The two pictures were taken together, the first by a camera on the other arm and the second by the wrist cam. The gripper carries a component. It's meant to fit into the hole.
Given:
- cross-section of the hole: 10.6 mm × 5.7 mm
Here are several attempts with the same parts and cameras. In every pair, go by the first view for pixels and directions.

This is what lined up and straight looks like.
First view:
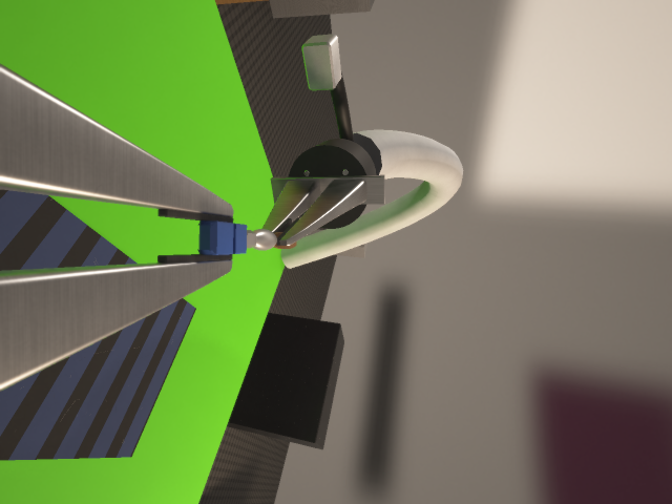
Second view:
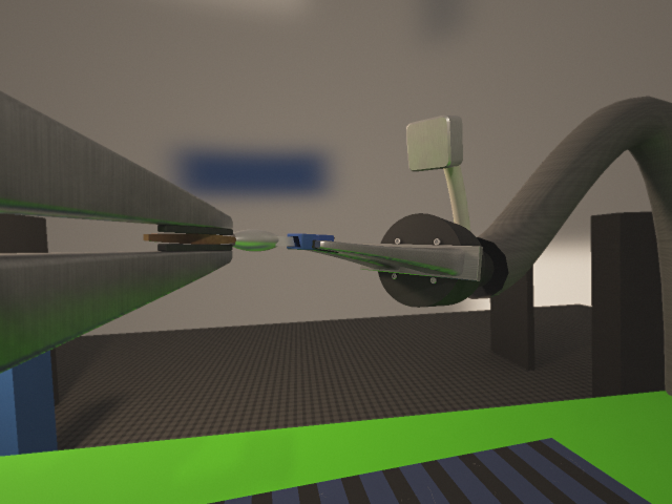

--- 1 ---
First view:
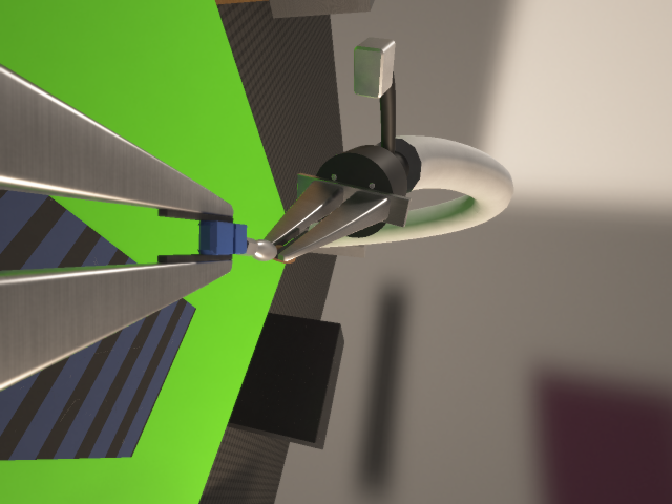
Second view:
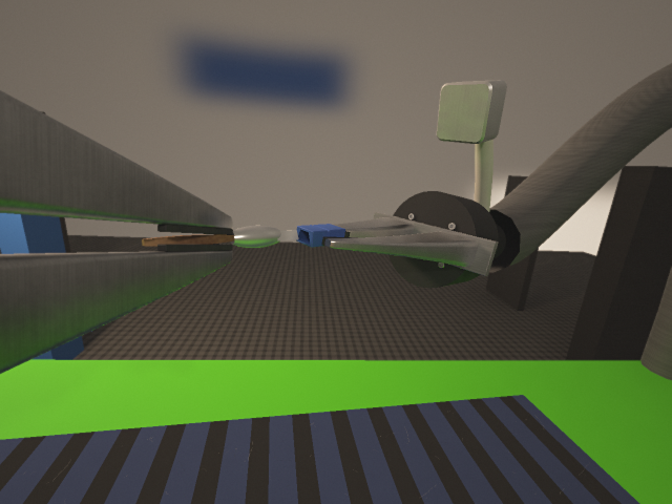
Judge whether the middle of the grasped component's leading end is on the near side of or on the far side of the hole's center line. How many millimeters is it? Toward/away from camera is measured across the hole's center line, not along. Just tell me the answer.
0.2 mm to the near side
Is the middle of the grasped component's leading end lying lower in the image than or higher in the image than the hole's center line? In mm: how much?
3.6 mm lower
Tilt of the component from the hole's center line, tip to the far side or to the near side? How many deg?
0 degrees
